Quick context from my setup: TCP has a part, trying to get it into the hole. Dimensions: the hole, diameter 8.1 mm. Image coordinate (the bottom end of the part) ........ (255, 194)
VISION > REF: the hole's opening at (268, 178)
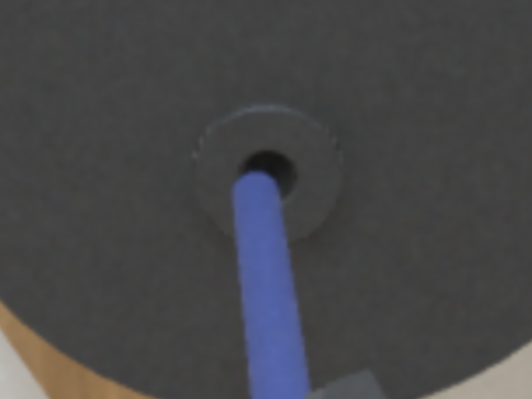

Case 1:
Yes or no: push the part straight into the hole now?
No. Swing the part's tail end 3° left, pivoting on its tip. Shift the part 1.7 mm right and 2.7 mm away from the camera. Then push it straight in.
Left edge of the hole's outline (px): (239, 178)
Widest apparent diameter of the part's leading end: 46 px
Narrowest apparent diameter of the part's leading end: 43 px
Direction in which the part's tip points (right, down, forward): [-0.06, -0.46, 0.89]
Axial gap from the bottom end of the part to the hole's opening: 12.1 mm
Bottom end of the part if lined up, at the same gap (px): (267, 213)
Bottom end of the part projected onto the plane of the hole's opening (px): (256, 160)
